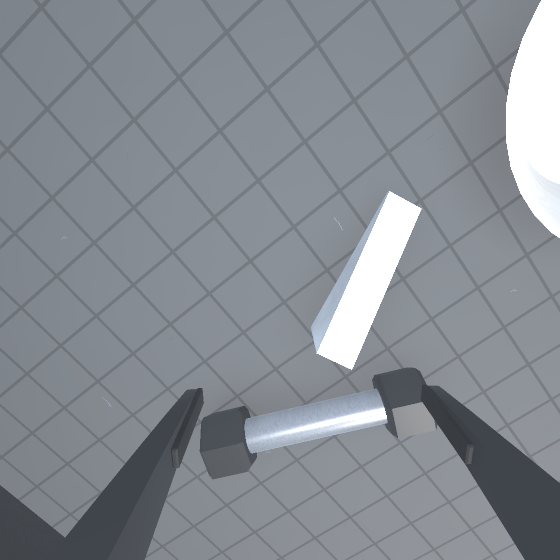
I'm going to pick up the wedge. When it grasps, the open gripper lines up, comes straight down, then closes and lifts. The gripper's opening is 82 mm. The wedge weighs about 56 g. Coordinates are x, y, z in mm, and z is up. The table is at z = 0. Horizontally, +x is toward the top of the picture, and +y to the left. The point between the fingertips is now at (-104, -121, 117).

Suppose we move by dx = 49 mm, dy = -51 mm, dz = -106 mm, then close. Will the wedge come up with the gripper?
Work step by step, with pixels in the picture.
Open fingertips: (314, 234) and (439, 231)
Their height above the table: 12 mm
Way in: clear.
The fingers overlap it by 3 mm from their tips.
They meet a corner or a slope.
That's too steep for friction to hold.
Answer: No
